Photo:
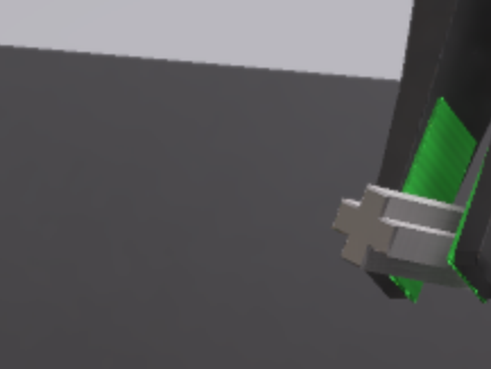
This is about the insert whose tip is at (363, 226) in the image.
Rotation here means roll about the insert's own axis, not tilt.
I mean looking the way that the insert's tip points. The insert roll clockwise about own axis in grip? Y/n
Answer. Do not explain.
No
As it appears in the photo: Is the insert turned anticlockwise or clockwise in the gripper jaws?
Clockwise
